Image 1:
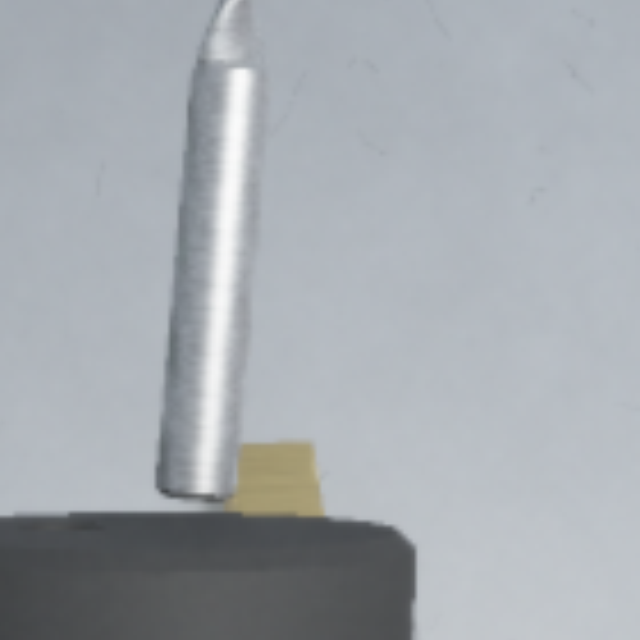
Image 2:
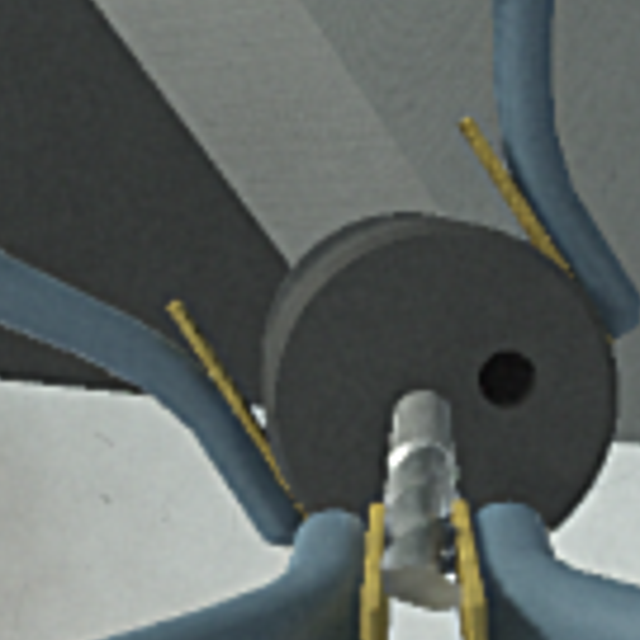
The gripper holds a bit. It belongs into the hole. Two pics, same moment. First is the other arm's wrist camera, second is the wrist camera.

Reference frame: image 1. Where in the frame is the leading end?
(194, 497)
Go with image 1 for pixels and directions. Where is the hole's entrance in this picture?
(62, 526)
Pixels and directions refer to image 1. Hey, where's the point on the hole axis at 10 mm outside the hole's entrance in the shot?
(62, 397)
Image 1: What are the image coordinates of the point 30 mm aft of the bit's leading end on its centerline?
(229, 105)
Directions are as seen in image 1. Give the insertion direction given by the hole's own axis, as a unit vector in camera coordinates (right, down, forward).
[0.00, 1.00, 0.06]
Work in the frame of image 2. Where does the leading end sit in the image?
(422, 418)
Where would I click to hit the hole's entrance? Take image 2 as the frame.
(508, 379)
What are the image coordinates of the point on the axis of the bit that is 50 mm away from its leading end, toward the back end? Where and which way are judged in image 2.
(421, 514)
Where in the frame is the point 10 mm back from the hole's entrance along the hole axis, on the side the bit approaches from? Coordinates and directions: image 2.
(521, 390)
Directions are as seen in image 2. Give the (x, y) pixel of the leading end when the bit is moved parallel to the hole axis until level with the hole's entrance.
(420, 415)
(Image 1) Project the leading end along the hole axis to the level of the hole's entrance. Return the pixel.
(194, 528)
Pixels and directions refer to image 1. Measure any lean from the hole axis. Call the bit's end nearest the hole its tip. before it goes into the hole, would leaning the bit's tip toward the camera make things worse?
no
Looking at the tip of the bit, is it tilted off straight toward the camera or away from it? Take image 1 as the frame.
Away
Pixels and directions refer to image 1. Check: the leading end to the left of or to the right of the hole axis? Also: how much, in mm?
right, 10.1 mm
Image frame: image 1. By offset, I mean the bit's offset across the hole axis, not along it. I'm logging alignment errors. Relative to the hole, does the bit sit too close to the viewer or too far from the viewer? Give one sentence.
It sits too close to the viewer.
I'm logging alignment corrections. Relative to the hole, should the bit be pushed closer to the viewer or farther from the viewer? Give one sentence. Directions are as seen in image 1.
It should be pushed farther from the viewer.
